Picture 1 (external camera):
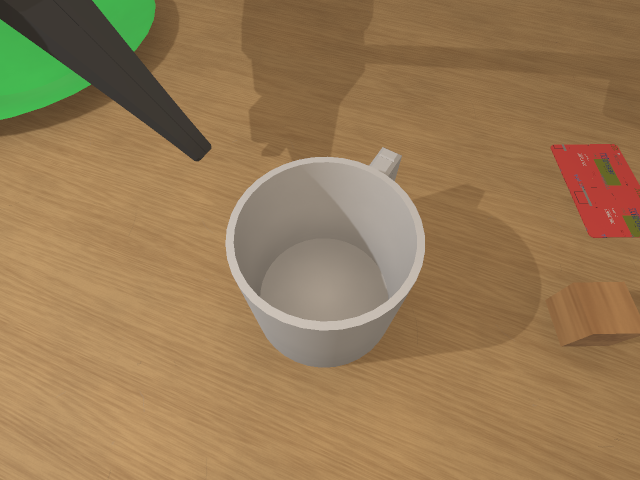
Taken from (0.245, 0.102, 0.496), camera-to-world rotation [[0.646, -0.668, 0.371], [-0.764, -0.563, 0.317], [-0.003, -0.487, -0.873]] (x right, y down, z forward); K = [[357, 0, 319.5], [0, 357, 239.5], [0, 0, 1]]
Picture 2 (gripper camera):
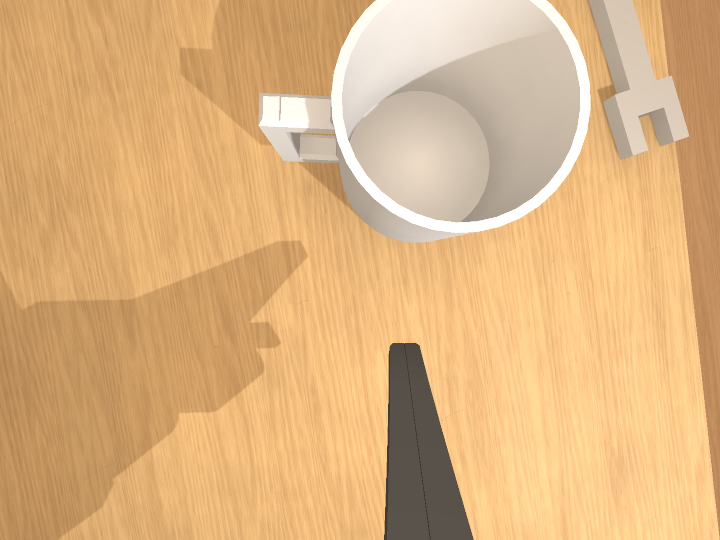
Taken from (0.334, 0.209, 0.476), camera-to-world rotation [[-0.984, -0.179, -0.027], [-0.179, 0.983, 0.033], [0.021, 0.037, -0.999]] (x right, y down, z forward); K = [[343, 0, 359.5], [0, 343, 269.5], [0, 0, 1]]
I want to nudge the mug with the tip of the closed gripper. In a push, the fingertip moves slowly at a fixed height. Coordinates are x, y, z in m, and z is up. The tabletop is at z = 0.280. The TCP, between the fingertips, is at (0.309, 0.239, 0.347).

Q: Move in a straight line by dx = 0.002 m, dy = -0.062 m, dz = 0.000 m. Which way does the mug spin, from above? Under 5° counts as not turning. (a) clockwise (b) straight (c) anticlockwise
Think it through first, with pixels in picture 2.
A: The push goes from (403, 346) to (427, 183).
In picture 2, it goes mostly up.
The center of mass is at (417, 146). Projected to the push's height, it's at (434, 117).
The push's line passes through the center of mass.
Pushing up, through the center of mass, slides it with almost no turn.
Answer: b

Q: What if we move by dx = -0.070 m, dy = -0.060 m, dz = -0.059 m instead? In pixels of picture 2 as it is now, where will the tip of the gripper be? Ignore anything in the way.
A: (531, 234)

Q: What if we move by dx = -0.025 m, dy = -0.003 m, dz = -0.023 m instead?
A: (452, 335)
